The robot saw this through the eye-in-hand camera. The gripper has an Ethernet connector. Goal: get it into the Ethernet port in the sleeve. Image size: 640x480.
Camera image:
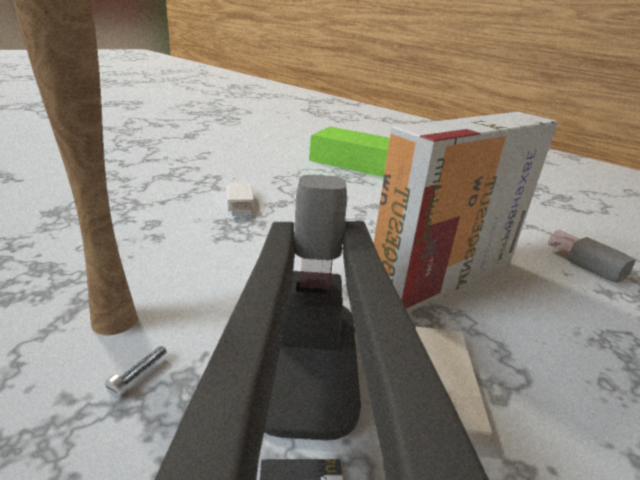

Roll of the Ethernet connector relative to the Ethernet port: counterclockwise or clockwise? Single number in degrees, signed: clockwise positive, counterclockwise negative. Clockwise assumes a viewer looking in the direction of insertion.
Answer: -1.2

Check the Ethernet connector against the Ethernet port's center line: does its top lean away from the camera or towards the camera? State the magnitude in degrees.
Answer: away, 0.5°

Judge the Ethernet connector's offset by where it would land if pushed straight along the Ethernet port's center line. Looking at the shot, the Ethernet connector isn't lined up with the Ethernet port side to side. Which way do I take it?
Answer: Left

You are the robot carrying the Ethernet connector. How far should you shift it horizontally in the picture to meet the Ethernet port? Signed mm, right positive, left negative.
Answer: -1 mm
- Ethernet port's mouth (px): (311, 287)
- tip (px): (315, 283)
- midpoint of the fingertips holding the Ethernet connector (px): (318, 239)
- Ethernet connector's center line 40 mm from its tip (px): (322, 188)
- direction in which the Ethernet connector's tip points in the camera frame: [-0.07, 0.88, 0.47]
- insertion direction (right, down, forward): [-0.08, 0.88, 0.47]
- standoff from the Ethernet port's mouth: 1 mm
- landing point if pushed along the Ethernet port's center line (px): (314, 286)
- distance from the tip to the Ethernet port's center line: 2 mm
